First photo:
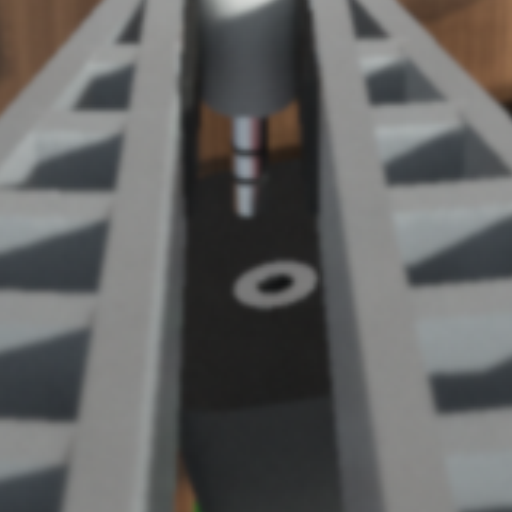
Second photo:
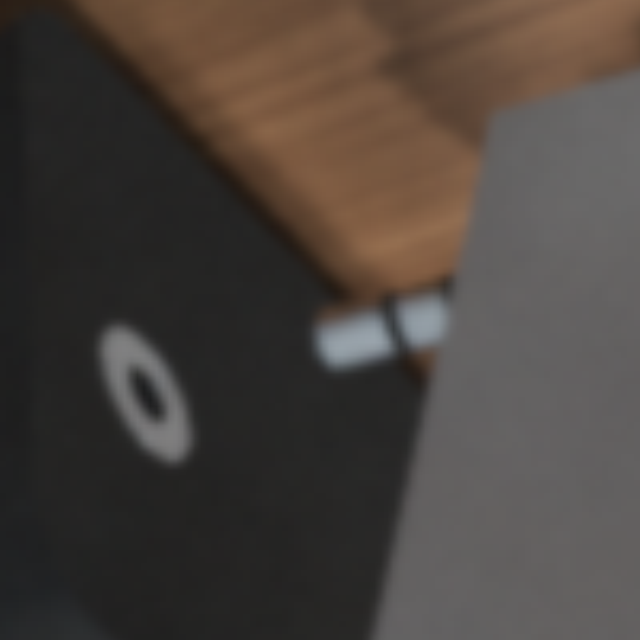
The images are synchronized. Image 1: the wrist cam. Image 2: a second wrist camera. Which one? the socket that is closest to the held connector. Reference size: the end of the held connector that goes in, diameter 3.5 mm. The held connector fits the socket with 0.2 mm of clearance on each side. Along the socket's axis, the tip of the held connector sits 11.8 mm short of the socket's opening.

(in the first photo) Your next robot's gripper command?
Swing the held connector's tail end 9° left and 7° away from the camera, pivoting on its tip. Shift the held connector 0.5 mm right and 3.4 mm away from the camera. Then slide it straight in.

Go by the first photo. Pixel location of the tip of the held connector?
x=251, y=209

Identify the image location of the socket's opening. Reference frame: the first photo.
x=275, y=284

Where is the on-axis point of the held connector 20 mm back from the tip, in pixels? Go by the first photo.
x=247, y=40

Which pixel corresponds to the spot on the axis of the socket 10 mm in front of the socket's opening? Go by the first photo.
x=256, y=207

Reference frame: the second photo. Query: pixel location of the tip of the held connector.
x=321, y=343

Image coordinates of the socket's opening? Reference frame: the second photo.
x=145, y=393

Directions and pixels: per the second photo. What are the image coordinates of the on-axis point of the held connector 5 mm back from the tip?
x=405, y=319

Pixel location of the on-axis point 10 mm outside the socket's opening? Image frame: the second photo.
x=290, y=315

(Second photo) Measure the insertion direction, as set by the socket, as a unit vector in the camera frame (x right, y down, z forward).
[-0.86, 0.42, 0.28]

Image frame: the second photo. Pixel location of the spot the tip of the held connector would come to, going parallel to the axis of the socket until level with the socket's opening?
x=146, y=436

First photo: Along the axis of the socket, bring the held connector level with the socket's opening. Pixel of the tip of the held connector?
x=274, y=302
